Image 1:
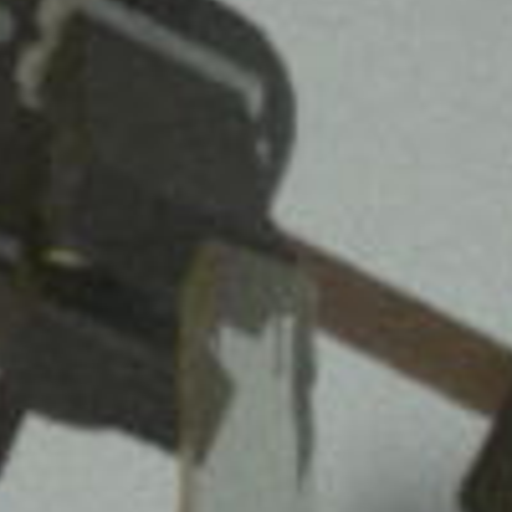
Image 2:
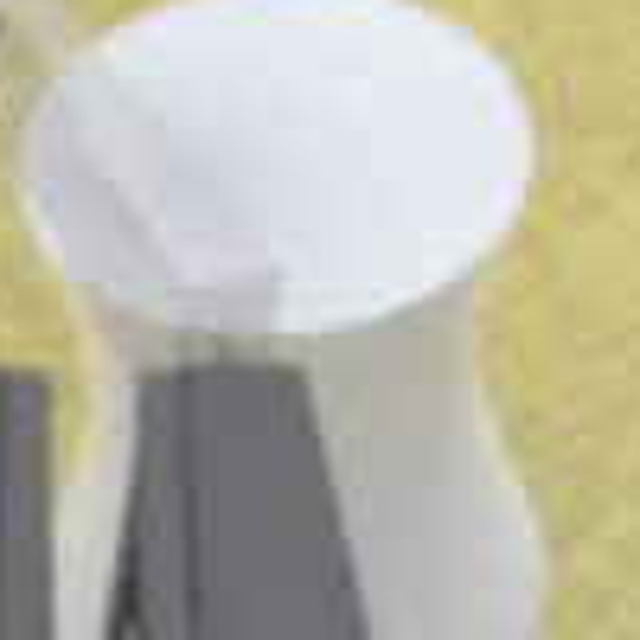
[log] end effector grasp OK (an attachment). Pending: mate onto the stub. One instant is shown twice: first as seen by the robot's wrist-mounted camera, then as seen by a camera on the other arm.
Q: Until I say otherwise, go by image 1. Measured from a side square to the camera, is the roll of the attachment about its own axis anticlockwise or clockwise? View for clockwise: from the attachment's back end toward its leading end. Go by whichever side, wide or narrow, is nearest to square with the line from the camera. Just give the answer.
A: Clockwise
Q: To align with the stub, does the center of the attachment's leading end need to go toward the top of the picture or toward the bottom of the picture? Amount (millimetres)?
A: 0.7 mm down
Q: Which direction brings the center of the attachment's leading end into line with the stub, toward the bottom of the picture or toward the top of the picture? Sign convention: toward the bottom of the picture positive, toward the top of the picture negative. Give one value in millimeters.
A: 0.7
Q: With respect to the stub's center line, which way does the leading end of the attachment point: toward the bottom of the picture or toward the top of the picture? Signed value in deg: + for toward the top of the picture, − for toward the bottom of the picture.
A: 28
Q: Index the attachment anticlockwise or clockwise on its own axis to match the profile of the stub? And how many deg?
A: 5 degrees clockwise
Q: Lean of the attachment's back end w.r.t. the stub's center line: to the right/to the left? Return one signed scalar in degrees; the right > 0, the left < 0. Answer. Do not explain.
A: -10
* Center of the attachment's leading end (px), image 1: [248, 282]
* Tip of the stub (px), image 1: [146, 290]
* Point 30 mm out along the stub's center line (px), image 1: [200, 304]
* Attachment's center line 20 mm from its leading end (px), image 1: [248, 400]
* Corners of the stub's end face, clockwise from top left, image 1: [121, 273], [174, 298], [170, 306], [117, 281]
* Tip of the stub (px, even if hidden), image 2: [142, 474]
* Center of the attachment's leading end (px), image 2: [226, 355]
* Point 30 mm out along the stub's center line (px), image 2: [190, 199]
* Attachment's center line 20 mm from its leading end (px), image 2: [96, 171]
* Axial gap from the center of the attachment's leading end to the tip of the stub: 1.6 mm
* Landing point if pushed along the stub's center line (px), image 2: [223, 372]
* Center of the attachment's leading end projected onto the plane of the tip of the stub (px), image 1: [244, 281]
